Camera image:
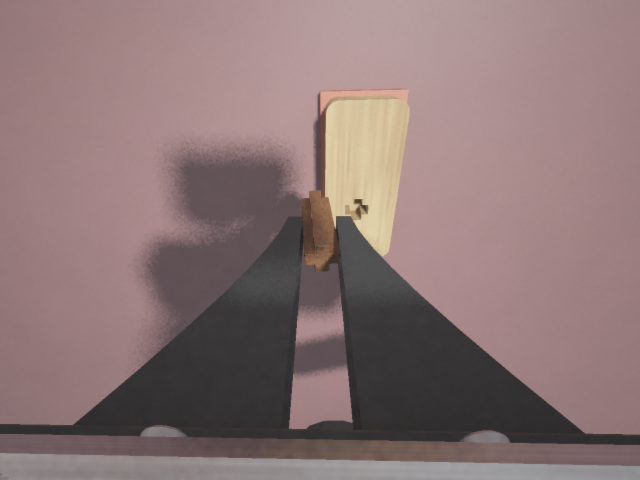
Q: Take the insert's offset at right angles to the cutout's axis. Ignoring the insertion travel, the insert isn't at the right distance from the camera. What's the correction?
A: Move it farther from the camera.
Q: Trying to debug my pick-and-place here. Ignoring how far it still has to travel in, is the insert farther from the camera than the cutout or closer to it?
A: Closer
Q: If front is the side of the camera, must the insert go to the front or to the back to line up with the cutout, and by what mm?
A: To the back, 18.1 mm.
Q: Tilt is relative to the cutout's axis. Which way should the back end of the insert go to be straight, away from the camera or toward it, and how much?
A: Toward the camera, 6 degrees.
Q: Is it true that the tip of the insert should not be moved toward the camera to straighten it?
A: Yes
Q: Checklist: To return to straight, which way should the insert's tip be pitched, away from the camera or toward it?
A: The tip should be pitched 6° away from the camera.
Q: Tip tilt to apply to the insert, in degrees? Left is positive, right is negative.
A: -4°
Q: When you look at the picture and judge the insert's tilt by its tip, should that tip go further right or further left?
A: The tip should go further right.
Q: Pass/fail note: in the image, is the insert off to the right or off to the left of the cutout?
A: Off to the left
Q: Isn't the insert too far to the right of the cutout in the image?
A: No
